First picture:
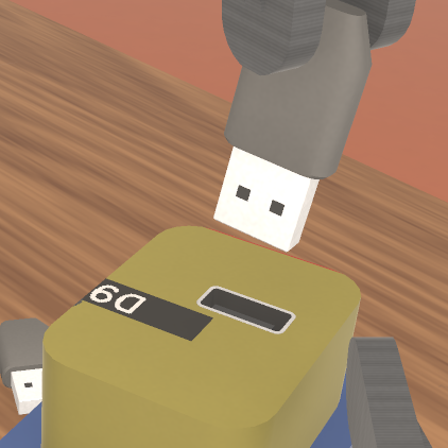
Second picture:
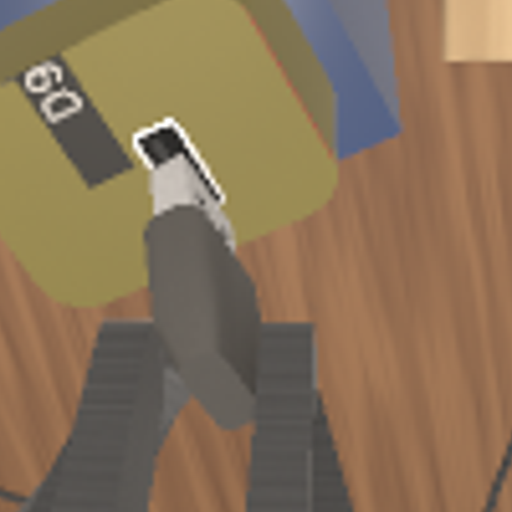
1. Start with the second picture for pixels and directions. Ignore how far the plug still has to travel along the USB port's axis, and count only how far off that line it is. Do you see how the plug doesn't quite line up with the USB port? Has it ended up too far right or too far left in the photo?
It's ended up too far right.
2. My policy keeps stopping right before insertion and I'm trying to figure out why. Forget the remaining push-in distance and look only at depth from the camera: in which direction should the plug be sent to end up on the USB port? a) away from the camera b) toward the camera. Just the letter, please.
a
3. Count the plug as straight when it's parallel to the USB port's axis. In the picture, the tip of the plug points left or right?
left
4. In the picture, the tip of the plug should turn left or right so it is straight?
right
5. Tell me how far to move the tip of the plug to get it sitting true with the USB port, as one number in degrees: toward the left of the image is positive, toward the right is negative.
-9°
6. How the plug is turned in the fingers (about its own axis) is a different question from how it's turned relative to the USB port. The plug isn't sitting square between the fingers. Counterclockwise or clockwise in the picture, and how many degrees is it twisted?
Counterclockwise, 25°
